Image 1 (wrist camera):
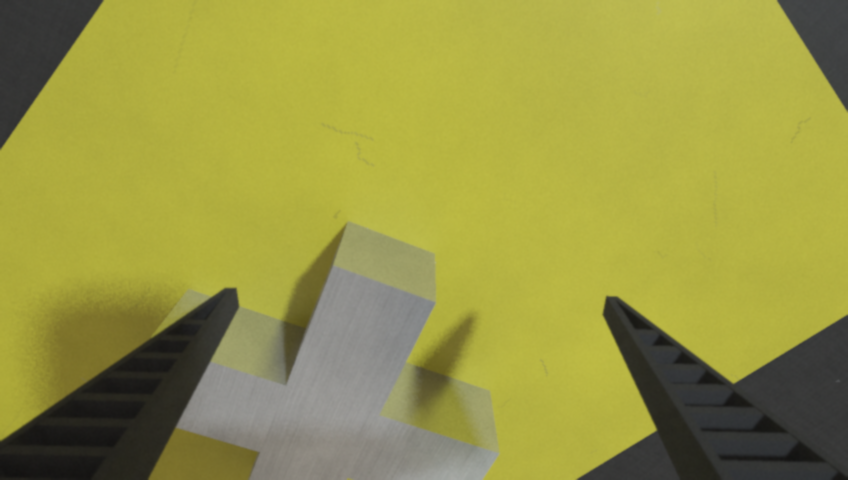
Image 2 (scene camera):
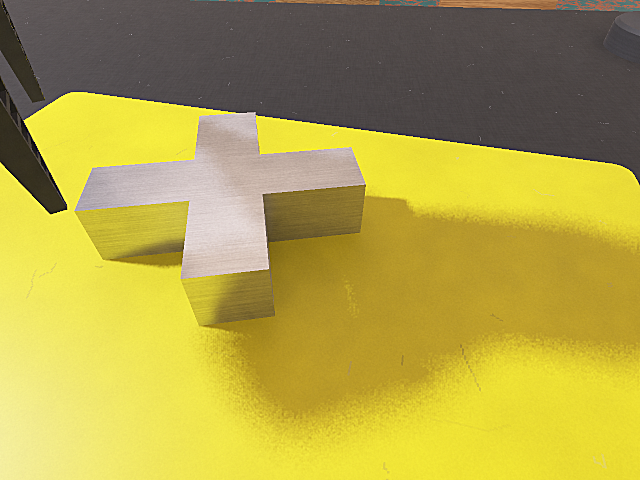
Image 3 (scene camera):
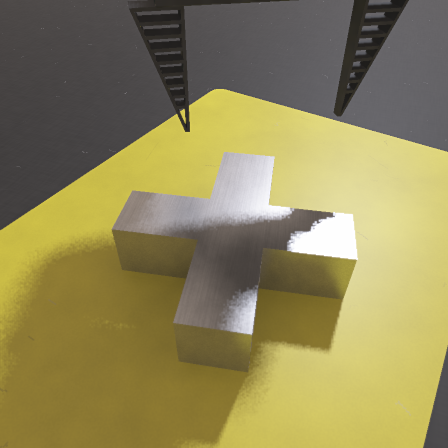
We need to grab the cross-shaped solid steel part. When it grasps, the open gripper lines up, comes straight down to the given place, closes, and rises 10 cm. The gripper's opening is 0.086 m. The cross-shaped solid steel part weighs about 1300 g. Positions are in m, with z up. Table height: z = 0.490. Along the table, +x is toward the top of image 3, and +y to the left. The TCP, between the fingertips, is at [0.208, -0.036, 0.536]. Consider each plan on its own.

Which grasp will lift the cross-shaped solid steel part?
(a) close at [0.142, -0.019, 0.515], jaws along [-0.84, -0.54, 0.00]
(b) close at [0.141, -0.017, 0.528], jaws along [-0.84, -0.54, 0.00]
(a)

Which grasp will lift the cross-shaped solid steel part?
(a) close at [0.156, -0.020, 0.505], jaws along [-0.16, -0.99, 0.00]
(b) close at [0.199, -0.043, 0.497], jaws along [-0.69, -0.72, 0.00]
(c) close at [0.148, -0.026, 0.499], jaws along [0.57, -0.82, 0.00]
(c)

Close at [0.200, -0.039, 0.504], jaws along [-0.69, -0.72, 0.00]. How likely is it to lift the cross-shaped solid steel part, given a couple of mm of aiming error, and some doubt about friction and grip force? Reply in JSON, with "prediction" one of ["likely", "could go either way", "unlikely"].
{"prediction": "unlikely"}

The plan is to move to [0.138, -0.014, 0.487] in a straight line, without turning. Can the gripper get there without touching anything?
No

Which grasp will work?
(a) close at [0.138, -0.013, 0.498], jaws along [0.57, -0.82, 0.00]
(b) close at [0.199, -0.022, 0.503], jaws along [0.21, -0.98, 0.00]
(a)
